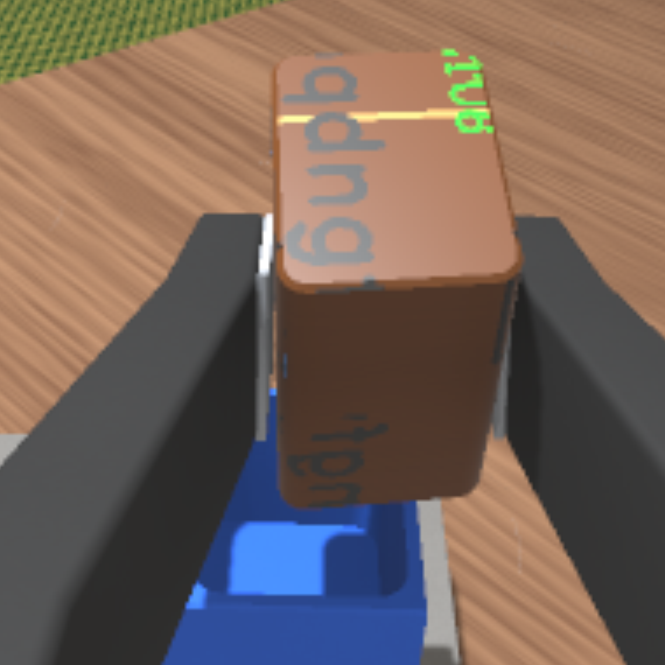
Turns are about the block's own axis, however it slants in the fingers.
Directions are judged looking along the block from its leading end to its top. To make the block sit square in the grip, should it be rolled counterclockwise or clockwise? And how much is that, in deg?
counterclockwise, 4°
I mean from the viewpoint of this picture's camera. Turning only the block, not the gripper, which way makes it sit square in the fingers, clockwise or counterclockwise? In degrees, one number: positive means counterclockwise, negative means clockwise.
-4
